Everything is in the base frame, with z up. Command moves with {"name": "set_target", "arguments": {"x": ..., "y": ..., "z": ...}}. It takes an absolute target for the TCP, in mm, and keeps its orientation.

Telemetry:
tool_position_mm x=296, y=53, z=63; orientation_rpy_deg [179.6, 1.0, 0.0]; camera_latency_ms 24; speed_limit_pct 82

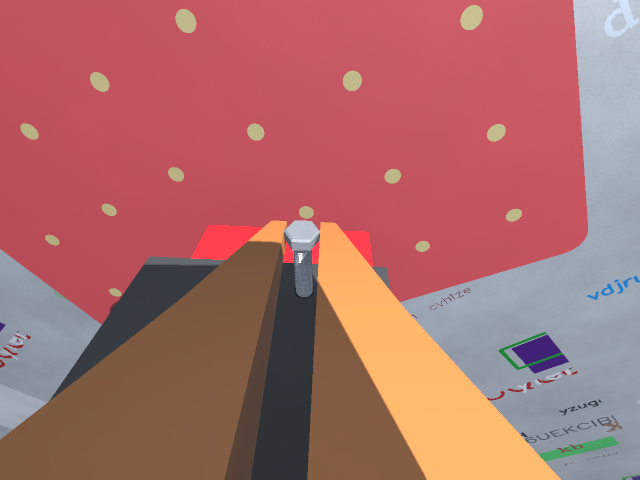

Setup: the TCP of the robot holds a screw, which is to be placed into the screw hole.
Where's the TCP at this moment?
x=296, y=53, z=63
